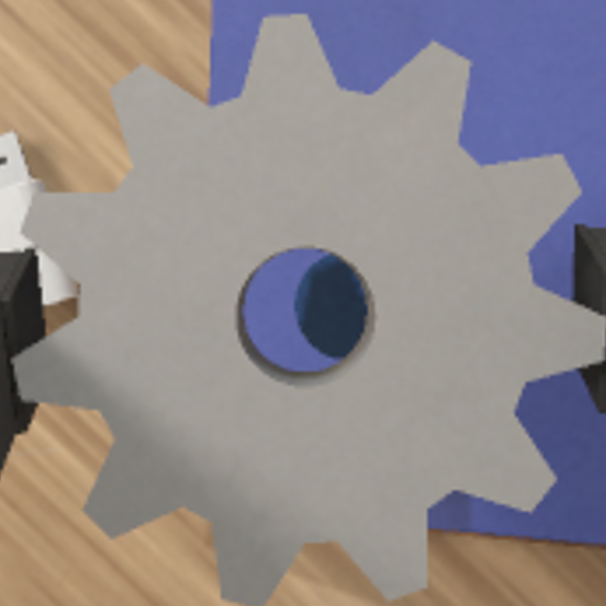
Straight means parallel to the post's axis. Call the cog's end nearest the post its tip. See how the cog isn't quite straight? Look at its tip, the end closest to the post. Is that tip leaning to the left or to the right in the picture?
Left
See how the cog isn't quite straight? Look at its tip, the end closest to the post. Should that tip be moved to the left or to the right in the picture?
Right
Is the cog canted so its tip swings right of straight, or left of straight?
Left
